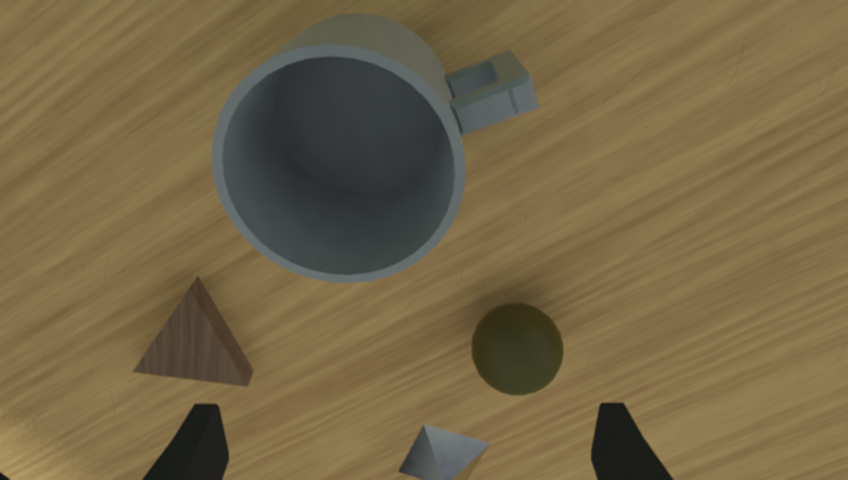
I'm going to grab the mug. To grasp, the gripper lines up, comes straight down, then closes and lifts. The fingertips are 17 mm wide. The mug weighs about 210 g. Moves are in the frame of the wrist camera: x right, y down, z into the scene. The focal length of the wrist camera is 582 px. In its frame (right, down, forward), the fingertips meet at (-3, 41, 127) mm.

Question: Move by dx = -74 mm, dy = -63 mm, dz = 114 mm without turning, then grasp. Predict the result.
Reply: It's held firmly, and lifts cleanly.
